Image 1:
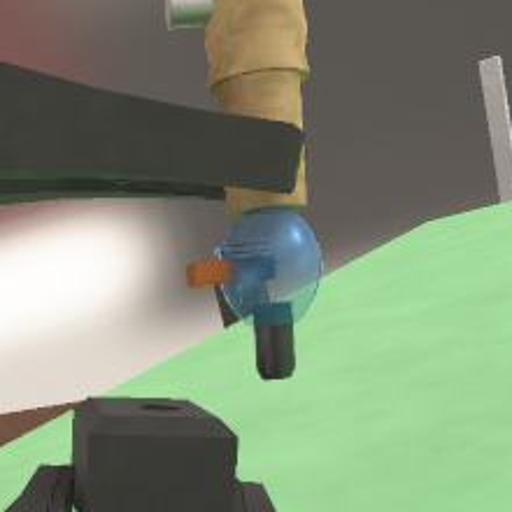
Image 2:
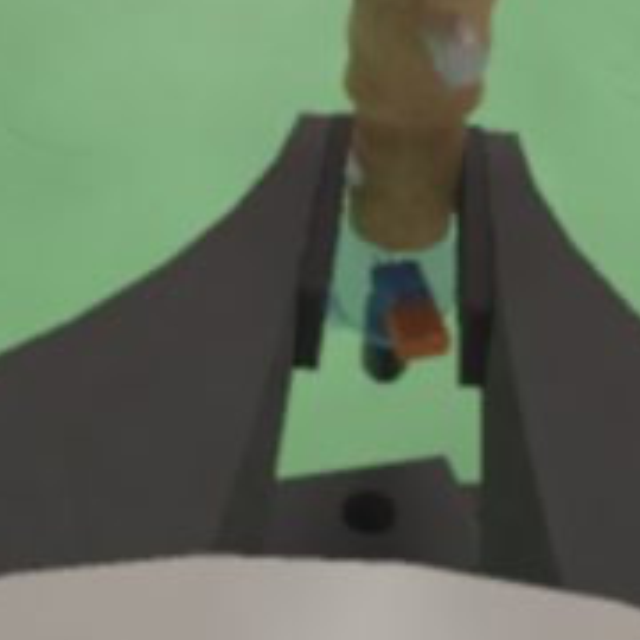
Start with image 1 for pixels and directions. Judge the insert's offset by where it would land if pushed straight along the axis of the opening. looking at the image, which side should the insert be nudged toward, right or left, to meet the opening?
left
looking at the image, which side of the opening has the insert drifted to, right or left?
right
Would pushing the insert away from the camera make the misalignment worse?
No
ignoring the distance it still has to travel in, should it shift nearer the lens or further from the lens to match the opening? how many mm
further from the lens, 2 mm
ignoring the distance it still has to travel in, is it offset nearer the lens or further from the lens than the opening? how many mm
nearer the lens, 2 mm
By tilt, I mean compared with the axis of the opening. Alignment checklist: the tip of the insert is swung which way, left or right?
right
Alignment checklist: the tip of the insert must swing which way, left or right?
left
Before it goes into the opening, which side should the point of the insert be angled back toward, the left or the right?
It should be angled back toward the left.
